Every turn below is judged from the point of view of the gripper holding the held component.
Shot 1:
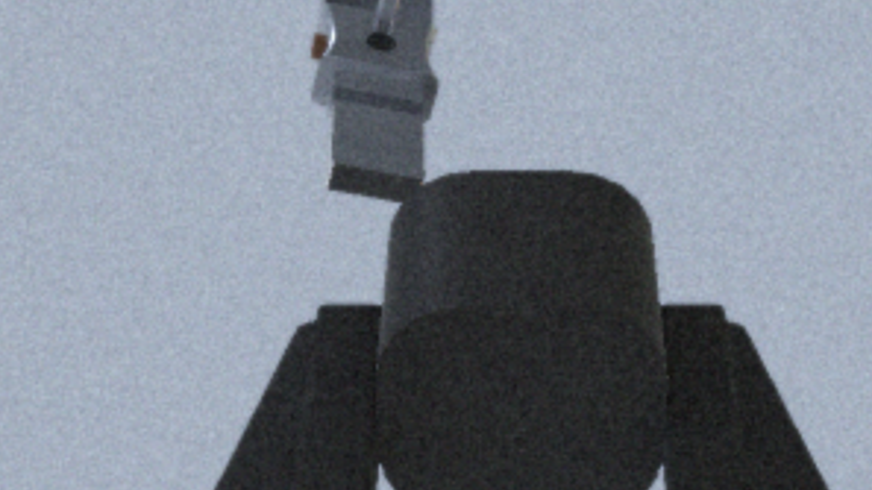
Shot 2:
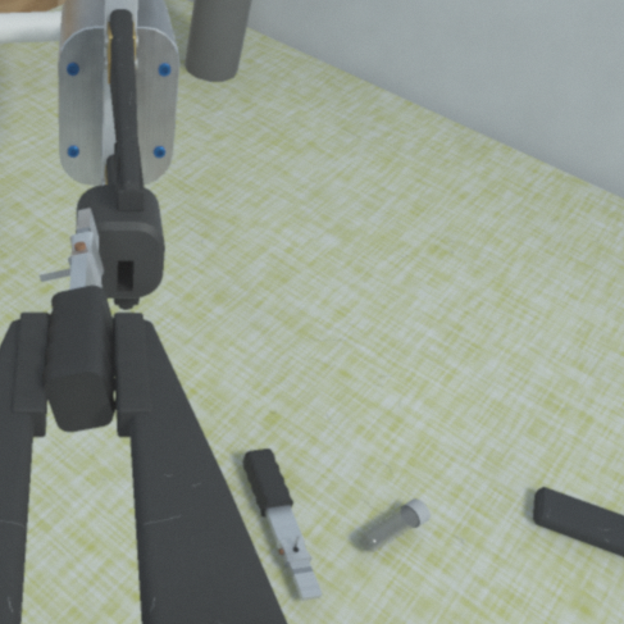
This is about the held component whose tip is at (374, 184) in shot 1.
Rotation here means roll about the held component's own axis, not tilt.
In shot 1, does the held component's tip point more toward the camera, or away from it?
toward
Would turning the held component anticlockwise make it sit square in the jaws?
no
